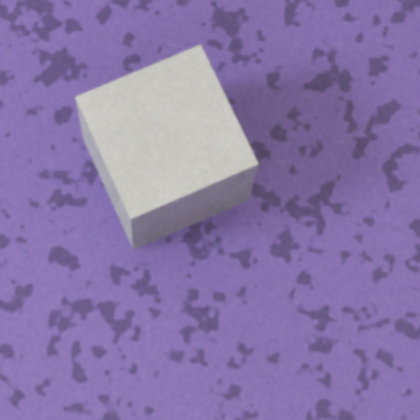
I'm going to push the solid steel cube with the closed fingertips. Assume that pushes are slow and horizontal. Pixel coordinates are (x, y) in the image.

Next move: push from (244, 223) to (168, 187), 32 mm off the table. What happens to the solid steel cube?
It slides, and turns clockwise by about 20° (seen from above).
